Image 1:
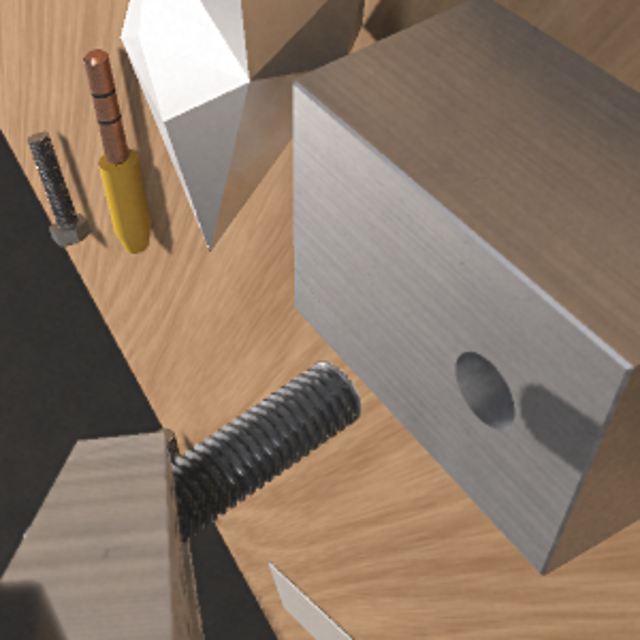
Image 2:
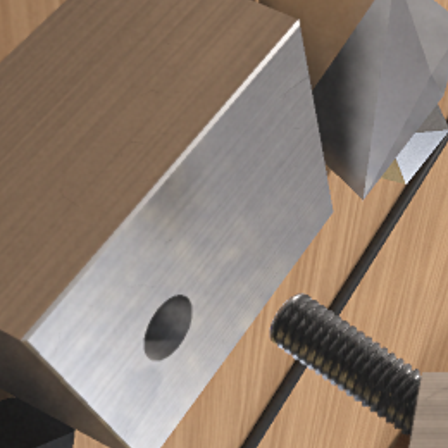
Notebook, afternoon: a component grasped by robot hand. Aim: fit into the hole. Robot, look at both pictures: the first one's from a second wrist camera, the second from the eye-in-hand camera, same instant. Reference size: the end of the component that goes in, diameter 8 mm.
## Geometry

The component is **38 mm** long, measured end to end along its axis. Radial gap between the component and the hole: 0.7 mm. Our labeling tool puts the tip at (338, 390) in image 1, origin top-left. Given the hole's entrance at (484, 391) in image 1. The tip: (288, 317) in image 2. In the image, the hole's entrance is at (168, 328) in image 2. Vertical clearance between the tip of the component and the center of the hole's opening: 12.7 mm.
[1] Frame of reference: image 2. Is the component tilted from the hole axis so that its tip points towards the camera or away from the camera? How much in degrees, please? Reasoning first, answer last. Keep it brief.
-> If it were straight, the component would be seen about 67° from end-on
It's seen about 65° from end-on
Its back end leans 67 - 65 = 2° towards the camera, so its tip points away from the camera
Answer: 2° away
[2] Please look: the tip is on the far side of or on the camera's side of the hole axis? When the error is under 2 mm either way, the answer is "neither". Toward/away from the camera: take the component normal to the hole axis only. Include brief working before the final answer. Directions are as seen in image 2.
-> Image 2: tip at (288, 317), hole at (168, 328)
Image 1: tip at (338, 390), hole at (484, 391)
Let g be the gap along the axis, d the offset away from image 2's camera, and s the offset downward in image 2
s ≈ -8.2 mm
In image 2 it looks 12.3 mm out along the axis: 0.87 g + 0.5 d + 0.02 s = 12.3
In image 1 it looks 13.1 mm out along the axis: 0.87 g - 0.32 d - 0.36 s = 13.1
Solving: g = 12.7 mm, d = 2.8 mm
Answer: Far side
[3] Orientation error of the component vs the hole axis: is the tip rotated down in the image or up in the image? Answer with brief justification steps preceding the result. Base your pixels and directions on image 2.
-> Tip at (288, 317)
20 mm back along its center line: (409, 401)
If it were straight, that would be at (421, 382)
The difference has a component of 21.8 px down in the image
At about 7.87 px/mm, that's 21.8 / 7.87 = 2.8 mm
Its back end leans asin(2.8 / 20) = 8° that way, so its tip points up in the image
Answer: Up
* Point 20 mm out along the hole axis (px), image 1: (328, 475)
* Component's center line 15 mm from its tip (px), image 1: (233, 463)
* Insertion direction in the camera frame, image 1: [0.87, -0.45, 0.18]
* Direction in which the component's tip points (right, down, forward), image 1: [0.80, -0.53, 0.27]
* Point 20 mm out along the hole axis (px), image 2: (300, 394)
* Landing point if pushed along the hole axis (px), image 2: (207, 278)
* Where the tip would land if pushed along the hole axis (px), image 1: (432, 341)
